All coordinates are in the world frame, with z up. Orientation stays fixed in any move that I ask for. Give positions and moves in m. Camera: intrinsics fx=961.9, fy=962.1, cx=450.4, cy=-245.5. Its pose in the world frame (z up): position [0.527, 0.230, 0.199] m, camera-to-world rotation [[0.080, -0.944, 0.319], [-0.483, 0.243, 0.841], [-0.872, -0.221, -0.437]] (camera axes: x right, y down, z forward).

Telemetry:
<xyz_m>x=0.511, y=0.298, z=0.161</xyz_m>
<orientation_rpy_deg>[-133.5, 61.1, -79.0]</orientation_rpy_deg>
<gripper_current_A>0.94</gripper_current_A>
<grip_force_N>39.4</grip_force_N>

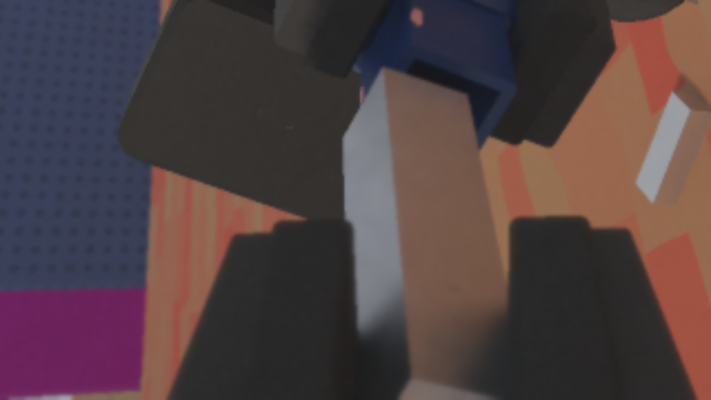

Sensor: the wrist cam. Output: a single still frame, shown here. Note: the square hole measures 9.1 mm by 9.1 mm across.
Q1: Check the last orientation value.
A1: [-133.5, 61.1, -79.0]
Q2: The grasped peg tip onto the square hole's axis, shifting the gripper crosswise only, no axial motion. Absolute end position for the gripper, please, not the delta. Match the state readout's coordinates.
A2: x=0.510, y=0.297, z=0.158
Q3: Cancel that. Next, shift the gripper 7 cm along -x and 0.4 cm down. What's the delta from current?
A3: x=-0.070, y=0.000, z=-0.004
